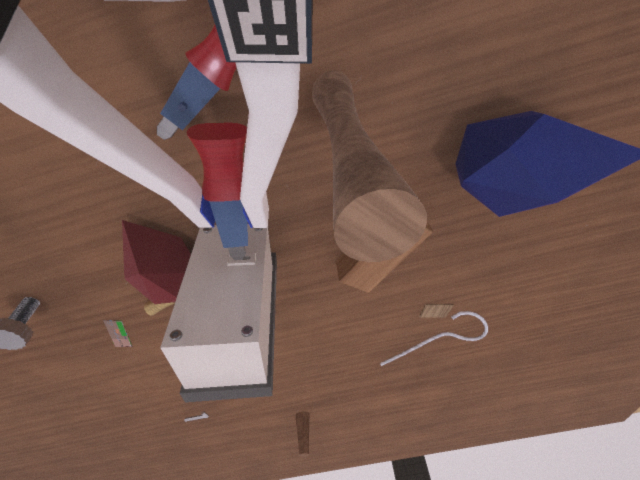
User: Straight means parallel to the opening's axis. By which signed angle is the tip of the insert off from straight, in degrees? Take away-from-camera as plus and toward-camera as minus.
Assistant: +2.6°
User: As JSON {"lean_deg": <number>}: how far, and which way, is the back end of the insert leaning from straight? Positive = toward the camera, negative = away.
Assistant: {"lean_deg": 2.6}
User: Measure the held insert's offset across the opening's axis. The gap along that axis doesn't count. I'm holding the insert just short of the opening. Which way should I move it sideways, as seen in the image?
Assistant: Right.
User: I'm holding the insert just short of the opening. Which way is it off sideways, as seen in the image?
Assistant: Left.
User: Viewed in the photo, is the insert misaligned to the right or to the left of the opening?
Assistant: Left
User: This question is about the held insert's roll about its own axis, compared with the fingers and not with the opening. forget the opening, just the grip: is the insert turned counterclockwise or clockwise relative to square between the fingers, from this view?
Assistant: counterclockwise
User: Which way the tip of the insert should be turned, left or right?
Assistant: It should be turned to the right.
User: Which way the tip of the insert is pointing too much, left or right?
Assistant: It points too much to the left.
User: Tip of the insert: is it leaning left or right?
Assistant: Left.
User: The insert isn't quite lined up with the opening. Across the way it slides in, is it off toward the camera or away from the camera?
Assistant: toward
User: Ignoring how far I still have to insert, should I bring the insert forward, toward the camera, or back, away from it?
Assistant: I should bring it back.
